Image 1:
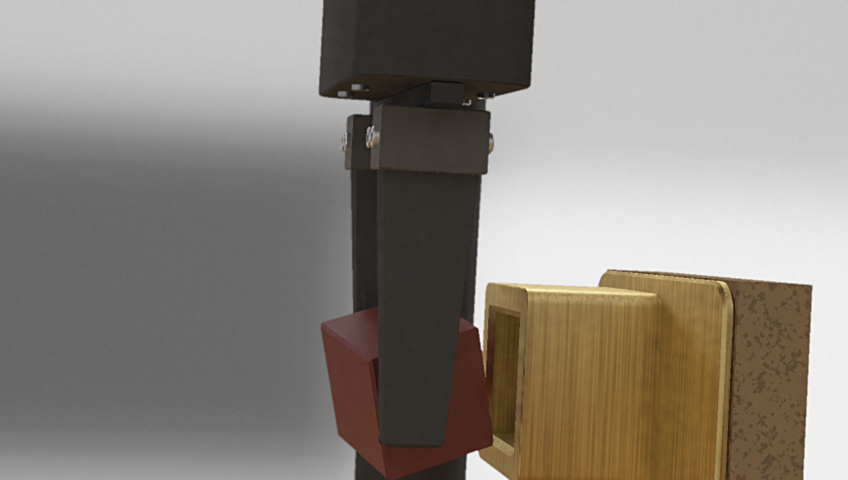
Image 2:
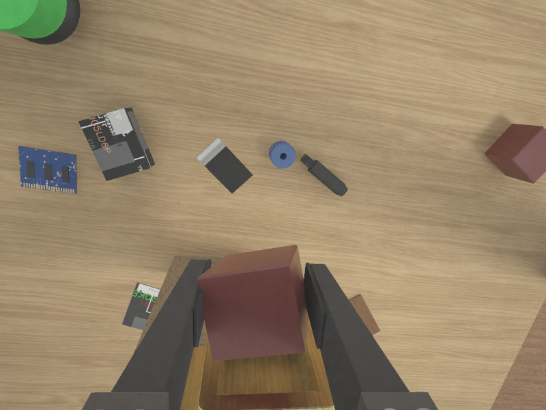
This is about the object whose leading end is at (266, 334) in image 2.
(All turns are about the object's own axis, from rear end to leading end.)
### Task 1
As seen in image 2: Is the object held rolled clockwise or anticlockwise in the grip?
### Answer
clockwise

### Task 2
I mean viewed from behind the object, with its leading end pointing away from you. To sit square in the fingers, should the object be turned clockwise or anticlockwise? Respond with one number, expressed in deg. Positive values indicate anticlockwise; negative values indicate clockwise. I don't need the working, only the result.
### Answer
14

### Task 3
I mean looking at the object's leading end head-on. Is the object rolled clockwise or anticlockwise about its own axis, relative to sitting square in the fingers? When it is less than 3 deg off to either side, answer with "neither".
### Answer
anticlockwise

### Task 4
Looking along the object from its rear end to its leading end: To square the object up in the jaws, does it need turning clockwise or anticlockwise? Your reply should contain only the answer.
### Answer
anticlockwise

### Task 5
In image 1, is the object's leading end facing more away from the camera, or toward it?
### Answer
away
